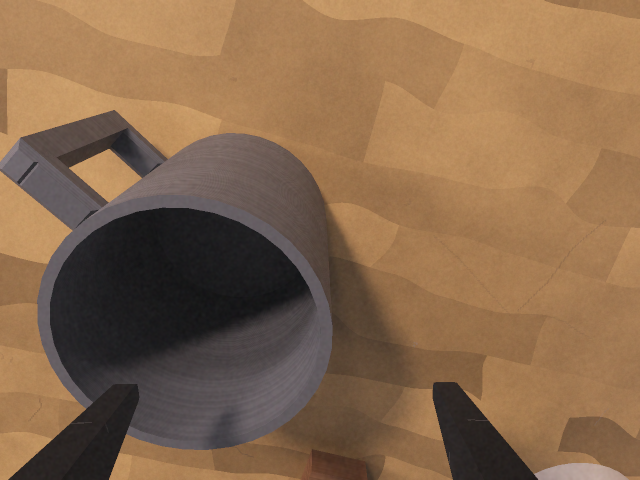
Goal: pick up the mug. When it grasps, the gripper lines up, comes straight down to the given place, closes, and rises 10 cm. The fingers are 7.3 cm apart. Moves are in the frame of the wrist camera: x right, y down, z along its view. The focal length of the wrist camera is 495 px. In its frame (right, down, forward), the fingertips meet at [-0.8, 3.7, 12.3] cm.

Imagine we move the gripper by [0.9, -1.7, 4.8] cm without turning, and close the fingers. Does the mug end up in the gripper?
Yes
